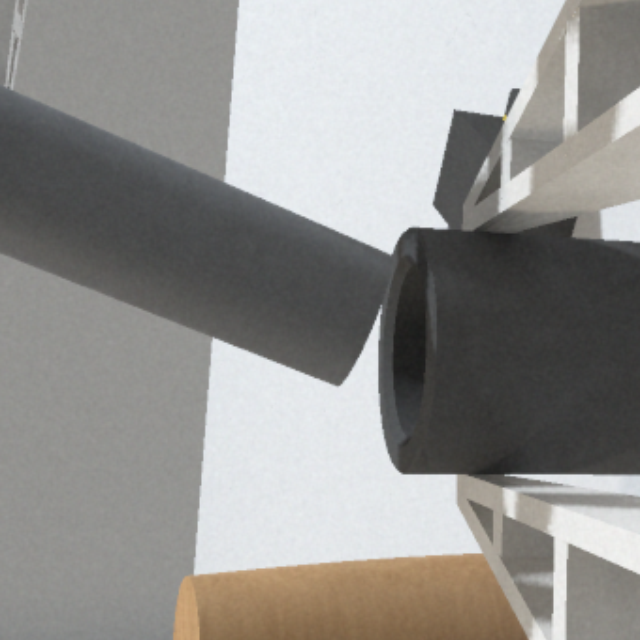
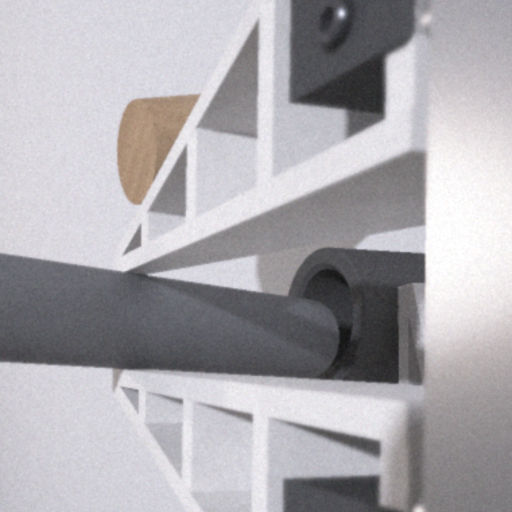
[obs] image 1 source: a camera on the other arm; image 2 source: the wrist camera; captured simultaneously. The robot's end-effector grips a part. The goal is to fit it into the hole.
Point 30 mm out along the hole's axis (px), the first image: [178, 343]
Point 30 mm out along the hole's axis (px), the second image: [207, 314]
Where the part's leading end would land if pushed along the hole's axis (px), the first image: [413, 322]
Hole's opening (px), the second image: [320, 317]
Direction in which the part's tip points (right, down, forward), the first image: [0.89, 0.36, 0.26]
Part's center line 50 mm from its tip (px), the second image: [142, 322]
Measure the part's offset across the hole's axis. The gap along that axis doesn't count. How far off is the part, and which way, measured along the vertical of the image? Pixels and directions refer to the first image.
3.9 mm toward the top
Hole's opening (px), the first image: [402, 351]
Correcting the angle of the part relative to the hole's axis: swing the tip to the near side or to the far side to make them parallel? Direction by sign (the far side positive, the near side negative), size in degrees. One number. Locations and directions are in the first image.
1.2
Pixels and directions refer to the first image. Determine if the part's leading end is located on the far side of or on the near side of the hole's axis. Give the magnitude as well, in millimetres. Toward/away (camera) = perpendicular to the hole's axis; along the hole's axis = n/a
Near side, 5.7 mm
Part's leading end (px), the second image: [305, 339]
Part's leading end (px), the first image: [363, 320]
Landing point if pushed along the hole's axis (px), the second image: [330, 339]
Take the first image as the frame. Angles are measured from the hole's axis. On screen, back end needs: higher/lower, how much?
Lower, 20.0°
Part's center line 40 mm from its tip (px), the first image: [62, 195]
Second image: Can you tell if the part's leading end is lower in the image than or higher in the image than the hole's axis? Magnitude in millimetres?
Lower, 5.2 mm
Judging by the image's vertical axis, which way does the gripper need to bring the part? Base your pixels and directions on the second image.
Up
